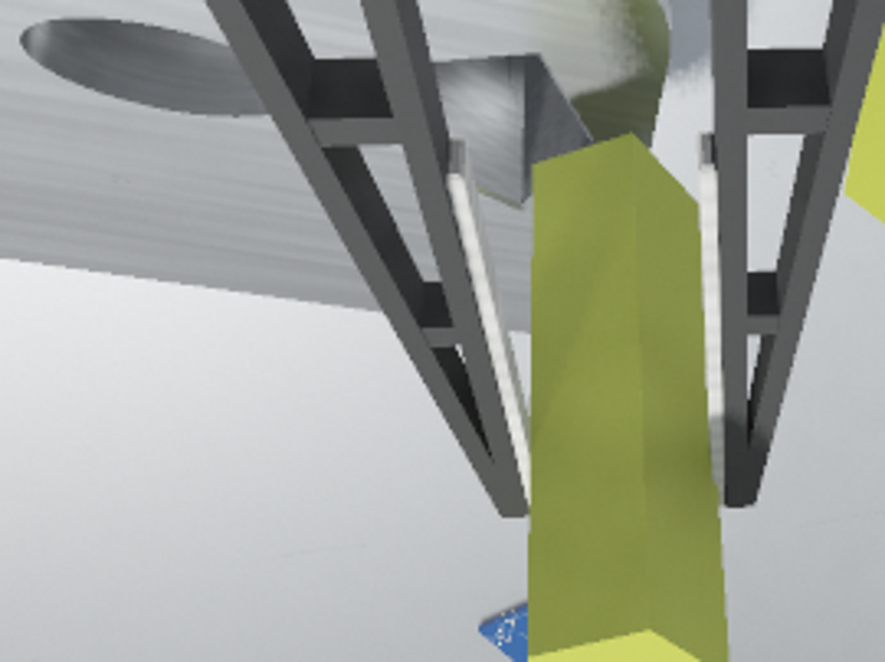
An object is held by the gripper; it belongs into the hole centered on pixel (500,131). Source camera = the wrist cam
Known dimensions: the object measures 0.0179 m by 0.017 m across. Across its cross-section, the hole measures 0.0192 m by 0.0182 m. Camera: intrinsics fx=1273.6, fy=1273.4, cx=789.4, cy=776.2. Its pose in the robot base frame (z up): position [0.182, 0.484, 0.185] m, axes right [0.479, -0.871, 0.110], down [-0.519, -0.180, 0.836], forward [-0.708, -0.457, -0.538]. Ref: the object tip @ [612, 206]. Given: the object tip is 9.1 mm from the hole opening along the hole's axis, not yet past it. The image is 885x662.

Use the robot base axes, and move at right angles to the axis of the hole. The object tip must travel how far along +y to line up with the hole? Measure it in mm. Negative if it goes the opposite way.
+11.5
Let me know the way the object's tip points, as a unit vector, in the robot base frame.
[0.13, 0.04, -0.99]
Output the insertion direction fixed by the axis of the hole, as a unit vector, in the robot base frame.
[0.15, 0.04, -0.99]
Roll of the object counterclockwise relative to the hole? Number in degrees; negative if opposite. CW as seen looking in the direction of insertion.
+13.9
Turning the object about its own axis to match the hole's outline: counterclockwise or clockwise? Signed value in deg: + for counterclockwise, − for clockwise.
-13.9
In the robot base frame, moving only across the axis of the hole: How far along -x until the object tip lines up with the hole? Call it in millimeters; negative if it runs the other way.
+3.5
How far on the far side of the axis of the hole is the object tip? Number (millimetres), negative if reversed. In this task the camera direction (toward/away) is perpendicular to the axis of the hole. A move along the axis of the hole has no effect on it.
+0.6
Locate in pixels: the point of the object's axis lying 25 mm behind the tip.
[616, 386]
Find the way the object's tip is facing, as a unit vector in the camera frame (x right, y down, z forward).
[-0.08, -0.90, 0.42]
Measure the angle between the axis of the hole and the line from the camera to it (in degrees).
39.1
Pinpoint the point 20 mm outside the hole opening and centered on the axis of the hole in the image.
[495, 268]
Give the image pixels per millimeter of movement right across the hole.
9.5
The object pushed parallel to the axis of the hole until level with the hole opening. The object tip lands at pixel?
[611, 146]
